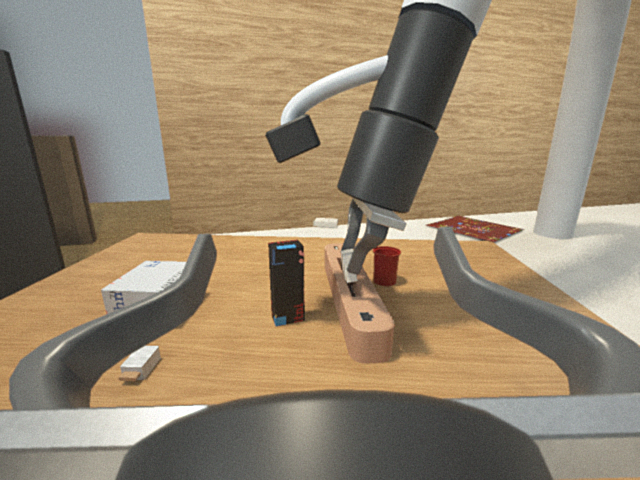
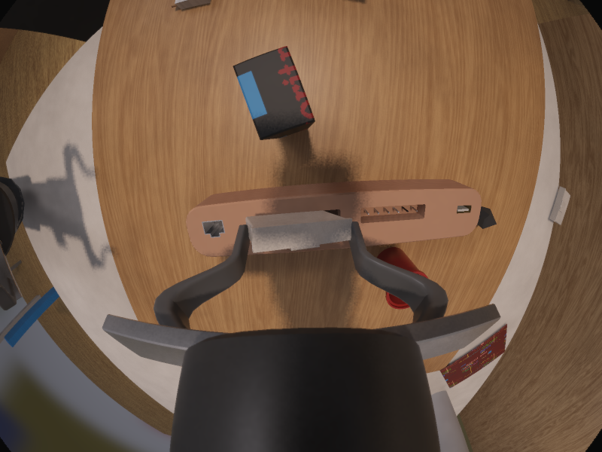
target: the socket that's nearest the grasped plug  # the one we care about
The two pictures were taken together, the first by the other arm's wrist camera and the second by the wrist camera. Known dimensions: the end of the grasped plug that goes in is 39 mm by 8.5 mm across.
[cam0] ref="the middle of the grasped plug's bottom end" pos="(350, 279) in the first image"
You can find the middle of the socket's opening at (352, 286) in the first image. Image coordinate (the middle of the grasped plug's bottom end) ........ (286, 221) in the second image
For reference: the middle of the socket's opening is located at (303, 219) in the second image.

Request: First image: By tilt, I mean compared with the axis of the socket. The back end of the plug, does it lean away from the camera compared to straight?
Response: Yes

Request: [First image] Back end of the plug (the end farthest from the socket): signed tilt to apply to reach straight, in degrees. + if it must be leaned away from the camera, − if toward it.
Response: -19°

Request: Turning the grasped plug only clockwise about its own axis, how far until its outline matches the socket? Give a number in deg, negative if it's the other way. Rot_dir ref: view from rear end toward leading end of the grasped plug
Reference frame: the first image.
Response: -5

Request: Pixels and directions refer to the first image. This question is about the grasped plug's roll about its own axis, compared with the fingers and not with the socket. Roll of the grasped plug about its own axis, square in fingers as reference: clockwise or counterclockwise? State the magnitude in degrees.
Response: 0°

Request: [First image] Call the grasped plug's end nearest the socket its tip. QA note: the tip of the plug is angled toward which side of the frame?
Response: Right

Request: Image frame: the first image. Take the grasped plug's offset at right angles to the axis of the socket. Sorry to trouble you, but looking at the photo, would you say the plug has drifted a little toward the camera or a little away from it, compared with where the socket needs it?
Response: toward

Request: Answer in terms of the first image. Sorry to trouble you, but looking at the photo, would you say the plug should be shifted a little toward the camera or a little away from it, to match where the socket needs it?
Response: away
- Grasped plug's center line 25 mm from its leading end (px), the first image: (345, 250)
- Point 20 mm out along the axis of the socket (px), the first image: (353, 265)
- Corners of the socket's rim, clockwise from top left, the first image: (343, 276), (353, 276), (362, 296), (351, 296)
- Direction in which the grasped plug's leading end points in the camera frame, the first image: [0.16, 0.99, -0.03]
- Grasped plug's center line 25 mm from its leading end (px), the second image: (305, 234)
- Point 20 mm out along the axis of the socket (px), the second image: (303, 236)
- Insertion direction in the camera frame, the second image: [0.01, -0.40, 0.92]
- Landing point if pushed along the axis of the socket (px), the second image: (287, 214)
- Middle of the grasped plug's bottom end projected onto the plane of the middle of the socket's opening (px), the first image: (350, 290)
